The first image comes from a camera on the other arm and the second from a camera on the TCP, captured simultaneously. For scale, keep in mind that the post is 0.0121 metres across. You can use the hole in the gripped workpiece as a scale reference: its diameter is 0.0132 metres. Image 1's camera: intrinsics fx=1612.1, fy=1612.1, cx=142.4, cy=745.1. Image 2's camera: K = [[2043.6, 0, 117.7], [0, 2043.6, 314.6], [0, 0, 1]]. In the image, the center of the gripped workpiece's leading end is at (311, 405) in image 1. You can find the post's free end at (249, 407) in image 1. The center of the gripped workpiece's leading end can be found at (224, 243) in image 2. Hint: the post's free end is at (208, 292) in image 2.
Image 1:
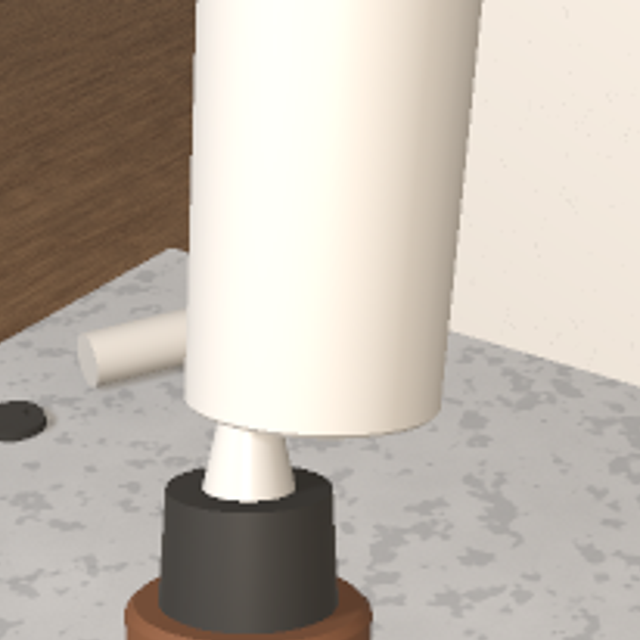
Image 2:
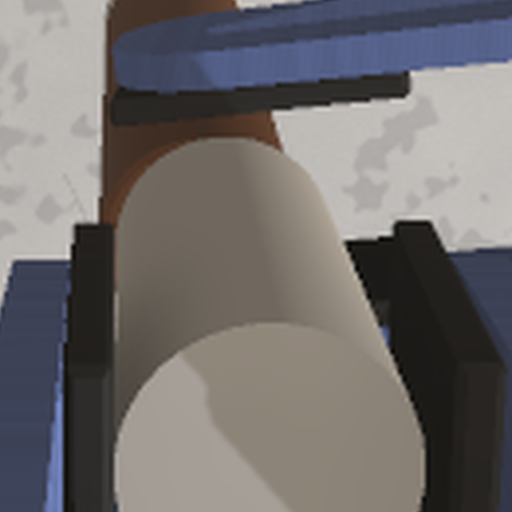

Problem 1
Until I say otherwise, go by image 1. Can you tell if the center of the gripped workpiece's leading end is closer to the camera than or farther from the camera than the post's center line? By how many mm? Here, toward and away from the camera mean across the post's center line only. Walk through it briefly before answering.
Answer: Image 1: leading end at (311, 405), post at (249, 407)
Image 2: leading end at (224, 243), post at (208, 292)
Let g be the gap along the axis, d the offset away from image 1's camera, and s the offset to the right in image 1
s ≈ 3.9 mm
In image 1 it looks 0.1 mm out along the axis: 0.97 g + 0.25 d = 0.1
In image 2 it looks 1.6 mm across the axis (right is positive): -1.0 d + 0.09 s = 1.6
Solving: g = 0.4 mm, d = -1.2 mm
Answer: Closer, 1.2 mm

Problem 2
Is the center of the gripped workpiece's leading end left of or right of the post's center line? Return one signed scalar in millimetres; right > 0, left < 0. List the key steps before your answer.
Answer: Leading end at (311, 405), post at (249, 407)
Gap along the axis ≈ 0.5 mm
Pushed straight on, it lands at (311, 412)
Its miss has a component of 61.8 px right
Scale that way ≈ 15.85 px/mm
Offset = 61.8 / 15.85 = 3.9 mm
Answer: 3.9
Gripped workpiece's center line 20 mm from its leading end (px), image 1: (334, 59)
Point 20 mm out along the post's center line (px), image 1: (252, 67)
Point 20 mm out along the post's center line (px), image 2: (220, 388)
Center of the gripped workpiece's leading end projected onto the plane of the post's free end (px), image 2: (224, 241)
